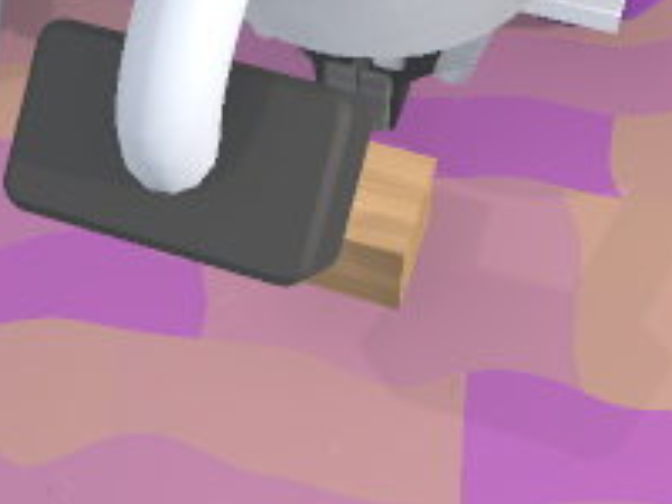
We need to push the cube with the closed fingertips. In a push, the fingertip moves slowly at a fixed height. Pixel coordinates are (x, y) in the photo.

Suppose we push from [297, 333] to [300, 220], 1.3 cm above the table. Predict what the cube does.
It slides, and turns clockwise by about 25° (seen from above).
